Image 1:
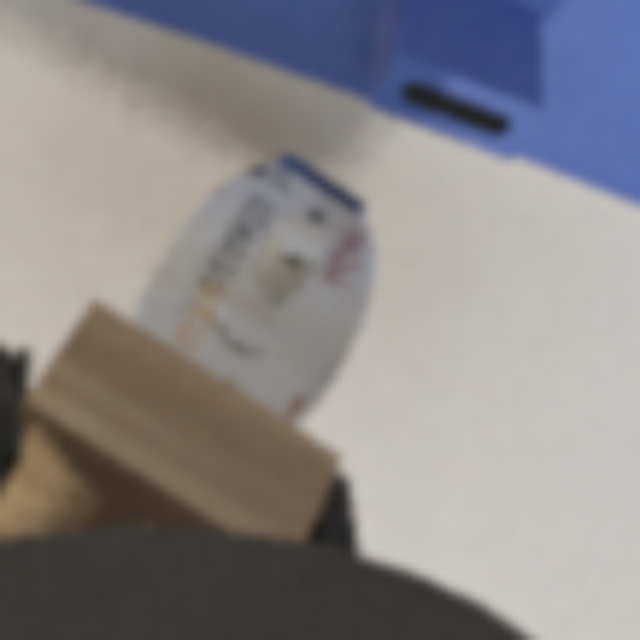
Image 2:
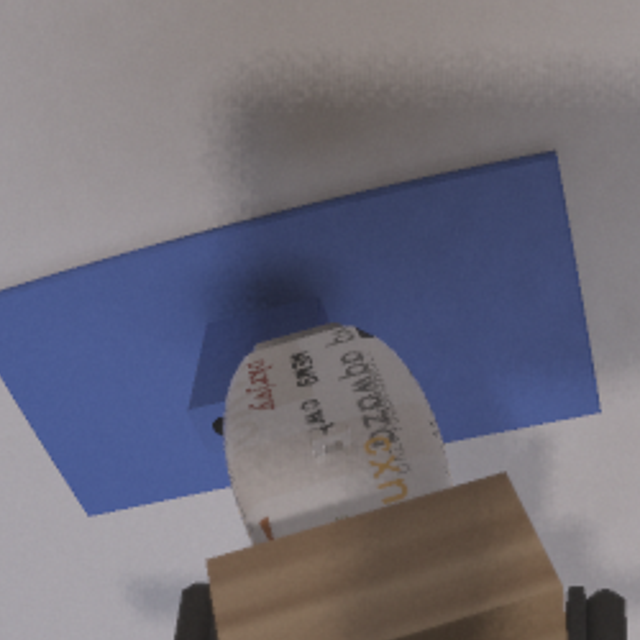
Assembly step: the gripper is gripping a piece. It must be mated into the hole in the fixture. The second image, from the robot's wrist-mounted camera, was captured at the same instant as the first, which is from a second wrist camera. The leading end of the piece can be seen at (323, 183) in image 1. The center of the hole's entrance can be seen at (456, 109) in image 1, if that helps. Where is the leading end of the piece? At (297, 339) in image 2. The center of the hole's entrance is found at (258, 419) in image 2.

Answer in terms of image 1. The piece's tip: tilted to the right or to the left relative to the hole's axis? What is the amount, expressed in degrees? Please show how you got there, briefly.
Tip at (323, 183)
50 mm back along its center line: (175, 437)
If it were straight, that would be at (274, 481)
The difference has a component of 101.7 px to the left
At about 9.13 px/mm, that's 101.7 / 9.13 = 11.1 mm
Its back end leans asin(11.1 / 50) = 13° that way, so its tip points to the right
Answer: 13 degrees right

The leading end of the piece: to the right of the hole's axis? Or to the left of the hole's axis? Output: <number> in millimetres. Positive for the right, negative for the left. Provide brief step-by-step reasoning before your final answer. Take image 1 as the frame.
Tip at (323, 183), hole at (456, 109)
Gap along the axis ≈ 4.3 mm
Pushed straight in, it lands at (326, 162)
Its miss has a component of 122.8 px to the left
Scale that way ≈ 7.61 px/mm
Offset = 122.8 / 7.61 = 16.1 mm
Answer: -16.1

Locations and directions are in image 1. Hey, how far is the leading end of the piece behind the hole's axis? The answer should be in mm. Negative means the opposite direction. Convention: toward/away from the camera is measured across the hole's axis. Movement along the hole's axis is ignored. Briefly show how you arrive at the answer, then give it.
Image 1: tip at (323, 183), hole at (456, 109)
Image 2: tip at (297, 339), hole at (258, 419)
Let g be the gap along the axis, d the offset away from image 1's camera, and s the offset to the right in image 1
s ≈ -16.1 mm
In image 1 it looks 10.9 mm out along the axis: 0.61 g + 0.79 d + 0.06 s = 10.9
In image 2 it looks -11.8 mm out along the axis: 0.66 g - 0.55 d + 0.51 s = -11.8
Solving: g = 4.3 mm, d = 11.7 mm
Answer: 11.7

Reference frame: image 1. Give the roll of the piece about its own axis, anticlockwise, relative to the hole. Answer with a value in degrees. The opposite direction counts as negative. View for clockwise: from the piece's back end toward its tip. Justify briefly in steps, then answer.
Across its tip, its midline runs from (282, 156) to (364, 209)
Matched to the hole, that would run from (280, 160) to (366, 206)
So it's rolled about 6° clockwise
Answer: -6

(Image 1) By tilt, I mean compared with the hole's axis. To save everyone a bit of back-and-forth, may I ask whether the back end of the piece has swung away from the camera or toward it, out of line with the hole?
Toward

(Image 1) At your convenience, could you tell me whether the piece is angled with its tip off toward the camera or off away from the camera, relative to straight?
Away
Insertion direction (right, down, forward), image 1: [0.19, -0.77, 0.61]
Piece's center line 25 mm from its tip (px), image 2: (331, 449)
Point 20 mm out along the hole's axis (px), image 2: (246, 511)
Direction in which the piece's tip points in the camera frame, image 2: [-0.31, -0.65, 0.70]
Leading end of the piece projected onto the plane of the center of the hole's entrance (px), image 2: (299, 322)

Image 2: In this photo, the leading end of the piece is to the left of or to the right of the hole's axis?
Right

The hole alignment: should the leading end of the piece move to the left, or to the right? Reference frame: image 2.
Left
